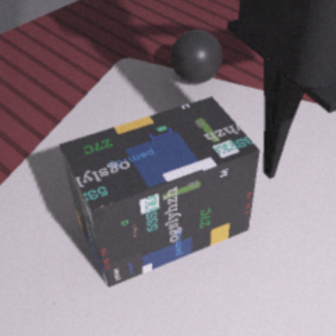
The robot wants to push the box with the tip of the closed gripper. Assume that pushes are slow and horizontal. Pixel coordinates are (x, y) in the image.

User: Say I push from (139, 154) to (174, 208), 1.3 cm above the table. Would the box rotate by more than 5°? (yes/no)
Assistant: yes
